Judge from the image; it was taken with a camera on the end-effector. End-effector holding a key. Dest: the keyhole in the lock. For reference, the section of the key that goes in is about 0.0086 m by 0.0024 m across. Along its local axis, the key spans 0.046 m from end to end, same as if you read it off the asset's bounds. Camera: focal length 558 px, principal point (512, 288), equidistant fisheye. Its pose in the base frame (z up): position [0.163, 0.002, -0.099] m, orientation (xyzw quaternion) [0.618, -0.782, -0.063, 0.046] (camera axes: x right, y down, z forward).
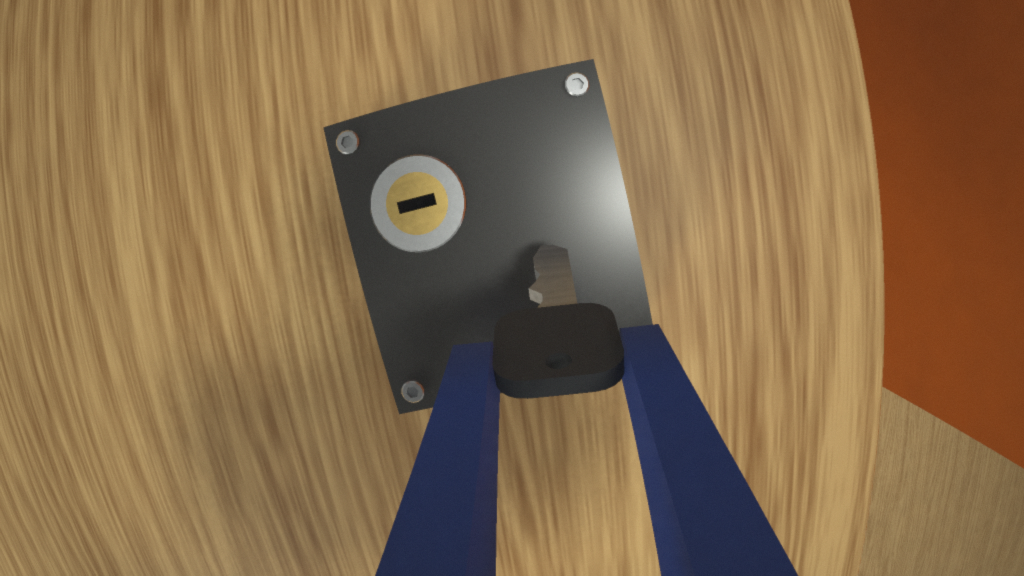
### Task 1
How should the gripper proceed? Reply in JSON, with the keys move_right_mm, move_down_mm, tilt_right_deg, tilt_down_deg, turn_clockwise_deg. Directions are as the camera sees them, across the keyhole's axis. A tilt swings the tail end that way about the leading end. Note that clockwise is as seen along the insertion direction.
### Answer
{"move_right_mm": -29.5, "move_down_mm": -10.3, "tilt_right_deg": 0, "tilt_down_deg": -20, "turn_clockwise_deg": -6}

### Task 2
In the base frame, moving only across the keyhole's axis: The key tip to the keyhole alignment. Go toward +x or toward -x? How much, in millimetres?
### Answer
+x, 16.8 mm

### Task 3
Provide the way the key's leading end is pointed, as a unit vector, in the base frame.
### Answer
[0.33, -0.08, -0.94]

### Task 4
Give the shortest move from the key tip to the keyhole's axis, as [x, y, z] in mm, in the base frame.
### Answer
[16.8, 26.3, 0.0]

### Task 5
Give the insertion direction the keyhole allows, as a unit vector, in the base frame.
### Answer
[0.00, 0.00, -1.00]
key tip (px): (547, 250)
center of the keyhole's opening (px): (416, 203)
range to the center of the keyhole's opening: 12.9 cm
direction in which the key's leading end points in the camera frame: [0.01, -0.48, 0.88]
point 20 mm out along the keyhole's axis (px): (398, 204)

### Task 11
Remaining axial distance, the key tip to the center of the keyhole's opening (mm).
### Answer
Can't tell exactly when looking along the axis: probably 0 to 14 mm. A look from the side would settle it.
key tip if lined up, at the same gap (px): (411, 203)
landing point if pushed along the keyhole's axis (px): (545, 247)
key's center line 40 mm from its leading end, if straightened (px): (562, 274)
